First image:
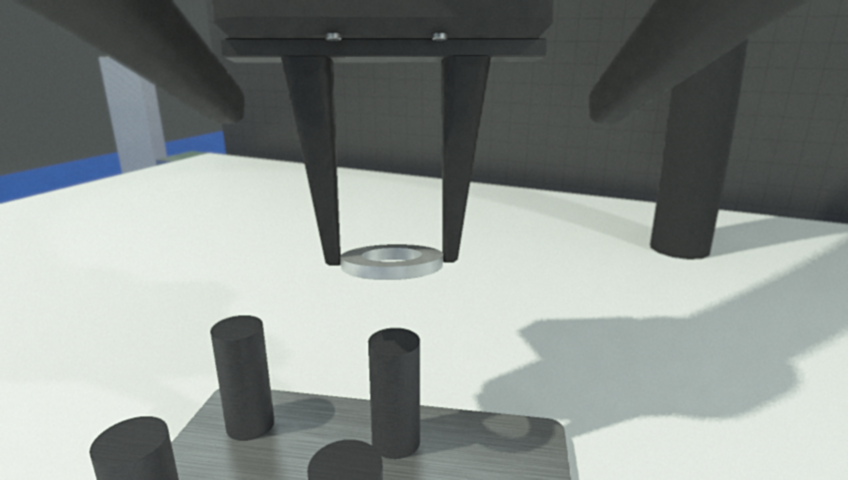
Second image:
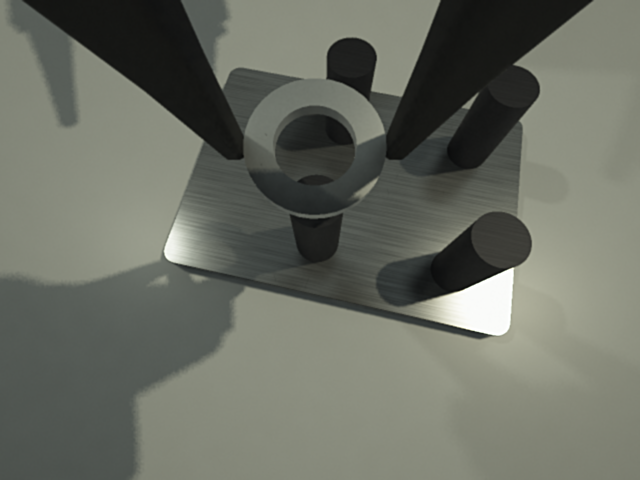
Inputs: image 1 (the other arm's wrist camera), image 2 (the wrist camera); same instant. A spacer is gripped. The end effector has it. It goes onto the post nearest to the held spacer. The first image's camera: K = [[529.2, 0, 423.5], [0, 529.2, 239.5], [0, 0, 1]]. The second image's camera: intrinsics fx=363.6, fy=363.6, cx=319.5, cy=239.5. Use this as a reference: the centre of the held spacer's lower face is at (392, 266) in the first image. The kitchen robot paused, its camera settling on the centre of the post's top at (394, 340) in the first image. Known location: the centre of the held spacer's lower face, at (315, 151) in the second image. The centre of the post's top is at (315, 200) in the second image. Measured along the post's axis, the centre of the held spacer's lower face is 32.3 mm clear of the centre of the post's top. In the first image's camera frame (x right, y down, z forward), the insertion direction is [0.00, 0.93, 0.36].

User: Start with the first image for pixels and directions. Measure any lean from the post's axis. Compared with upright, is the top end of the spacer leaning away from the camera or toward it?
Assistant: away
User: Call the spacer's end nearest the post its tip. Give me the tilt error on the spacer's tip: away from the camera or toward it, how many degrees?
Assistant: Toward the camera, 10°
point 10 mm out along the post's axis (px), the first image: (393, 318)
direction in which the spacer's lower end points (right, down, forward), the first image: [0.01, 0.98, 0.20]
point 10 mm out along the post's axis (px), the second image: (315, 188)
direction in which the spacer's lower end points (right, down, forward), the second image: [0.00, 0.14, 0.99]
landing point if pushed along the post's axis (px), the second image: (316, 199)
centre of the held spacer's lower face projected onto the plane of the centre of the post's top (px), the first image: (393, 341)
